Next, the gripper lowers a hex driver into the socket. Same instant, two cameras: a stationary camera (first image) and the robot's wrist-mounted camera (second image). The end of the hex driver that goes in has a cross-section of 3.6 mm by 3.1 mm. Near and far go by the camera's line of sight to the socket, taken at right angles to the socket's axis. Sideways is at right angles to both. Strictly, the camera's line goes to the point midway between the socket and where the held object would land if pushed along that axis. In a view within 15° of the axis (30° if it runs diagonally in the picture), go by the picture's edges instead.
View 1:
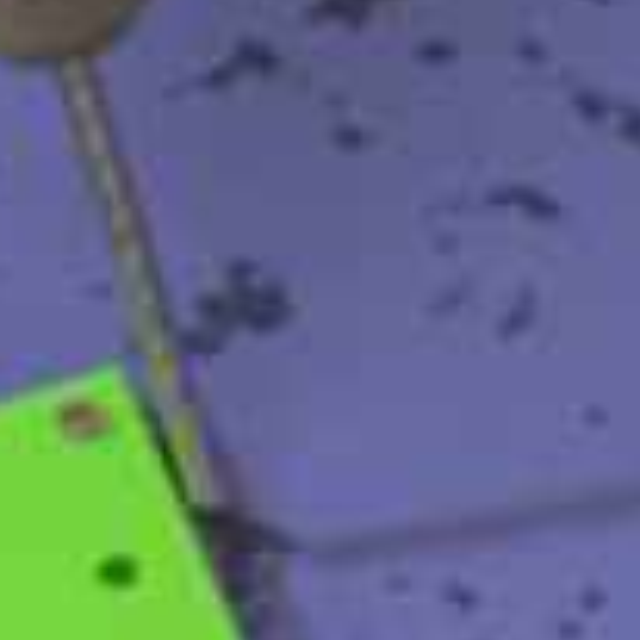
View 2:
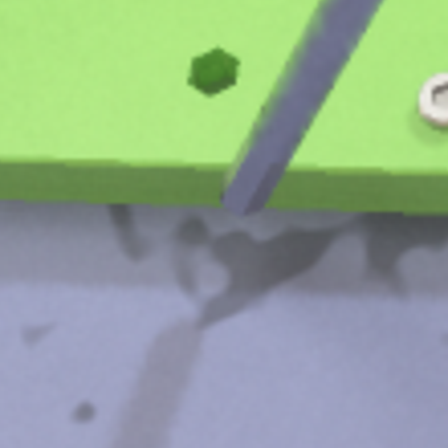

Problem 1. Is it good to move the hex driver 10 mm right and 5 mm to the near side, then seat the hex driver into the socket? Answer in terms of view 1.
Not yet. That move goes the wrong way. Swing the hex driver's top 23° to the near side, pivoting on its lower end. Twist it 3° clockwise, as seen from its top. Shift the hex driver 10 mm left and 5 mm to the near side. Then push it straight in.
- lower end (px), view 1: (210, 499)
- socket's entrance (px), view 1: (118, 571)
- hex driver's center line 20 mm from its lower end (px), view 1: (150, 309)
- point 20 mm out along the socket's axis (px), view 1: (76, 434)
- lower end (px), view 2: (242, 195)
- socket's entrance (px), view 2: (213, 71)
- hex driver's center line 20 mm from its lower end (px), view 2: (308, 76)
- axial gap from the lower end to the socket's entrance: 1 mm
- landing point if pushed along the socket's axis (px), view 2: (243, 200)
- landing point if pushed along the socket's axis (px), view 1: (211, 504)
